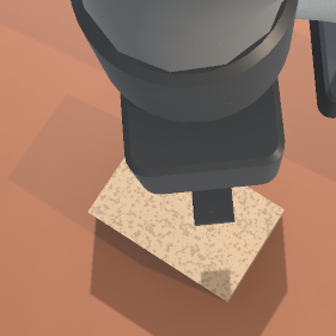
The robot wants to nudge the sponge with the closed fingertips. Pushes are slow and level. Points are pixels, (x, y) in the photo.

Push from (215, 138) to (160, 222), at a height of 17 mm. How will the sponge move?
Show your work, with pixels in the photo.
In the photo, it goes mostly down.
The center of mass is at (187, 213).
The push's line passes left of the center of mass.
Pushing down, left of the center of mass, turns it counterclockwise.
Answer: It slides, and turns counterclockwise by about 35° (seen from above).
